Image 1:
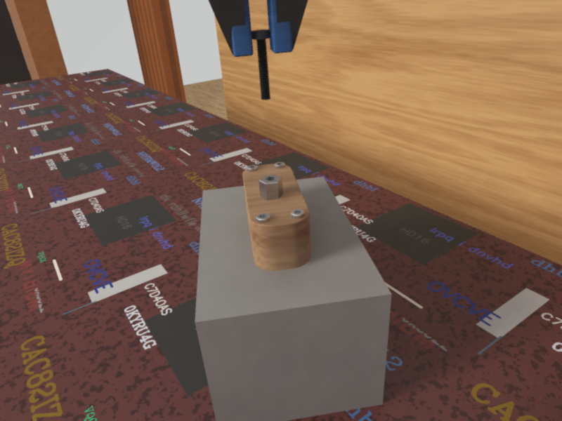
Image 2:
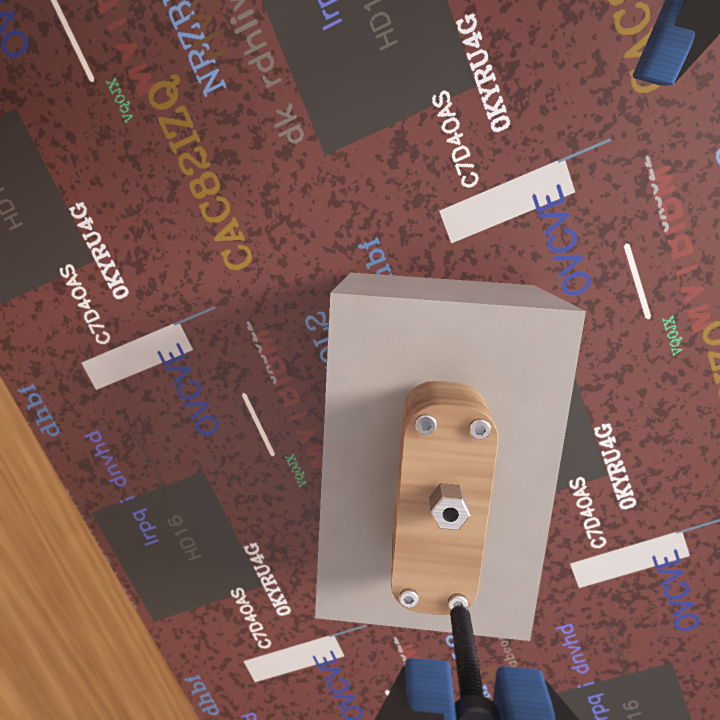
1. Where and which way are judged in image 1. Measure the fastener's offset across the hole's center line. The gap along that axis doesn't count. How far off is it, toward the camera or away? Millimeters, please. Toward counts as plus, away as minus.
-1.9 mm
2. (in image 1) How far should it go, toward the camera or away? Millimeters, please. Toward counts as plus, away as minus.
+1.9 mm
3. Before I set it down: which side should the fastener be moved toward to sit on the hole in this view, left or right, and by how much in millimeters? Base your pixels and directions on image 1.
Left, 0.7 millimeters
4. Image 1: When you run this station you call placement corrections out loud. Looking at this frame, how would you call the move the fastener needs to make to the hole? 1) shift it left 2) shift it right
1
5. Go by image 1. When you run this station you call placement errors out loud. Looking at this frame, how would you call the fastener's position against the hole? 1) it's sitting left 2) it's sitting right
2
